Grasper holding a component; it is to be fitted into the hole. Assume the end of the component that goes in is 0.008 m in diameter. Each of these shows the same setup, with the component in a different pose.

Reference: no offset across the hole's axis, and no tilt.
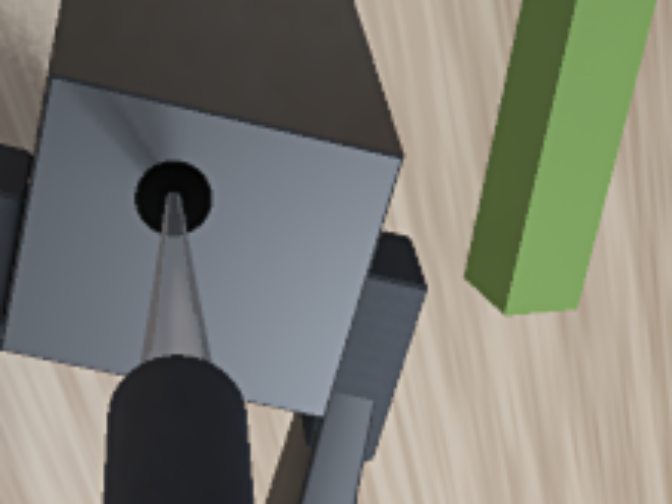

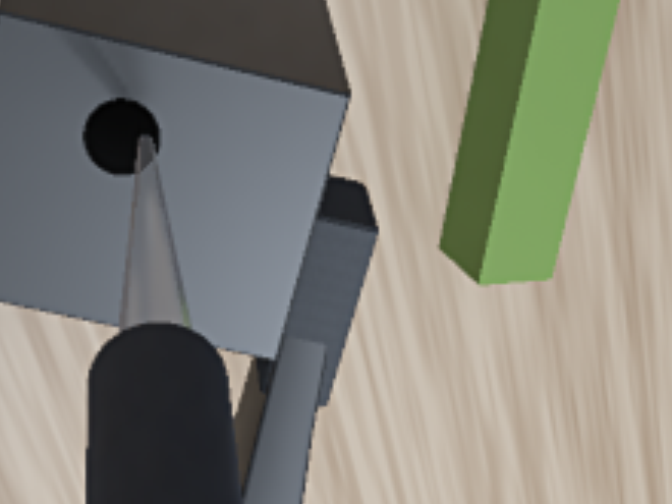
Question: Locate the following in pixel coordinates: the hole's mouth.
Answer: x=121, y=137
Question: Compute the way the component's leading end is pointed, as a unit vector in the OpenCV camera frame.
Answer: [-0.05, -0.63, 0.77]
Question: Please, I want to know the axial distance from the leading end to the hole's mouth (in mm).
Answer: 5 mm

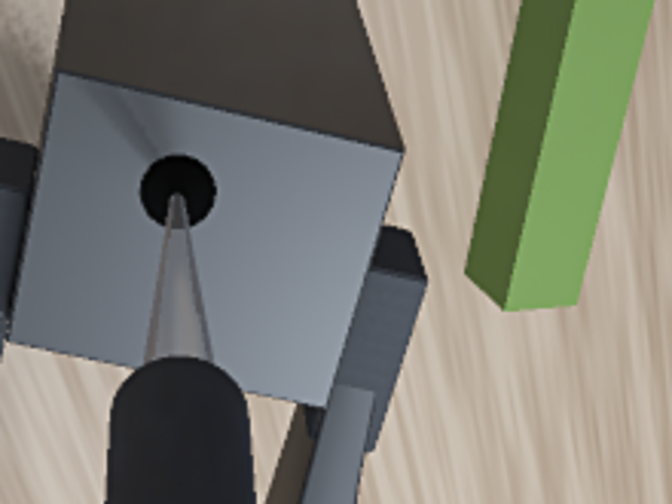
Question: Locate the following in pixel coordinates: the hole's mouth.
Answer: x=177, y=192
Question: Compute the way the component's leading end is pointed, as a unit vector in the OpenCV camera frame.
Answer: [-0.02, -0.59, 0.81]
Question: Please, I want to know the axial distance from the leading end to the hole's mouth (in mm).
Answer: 3 mm
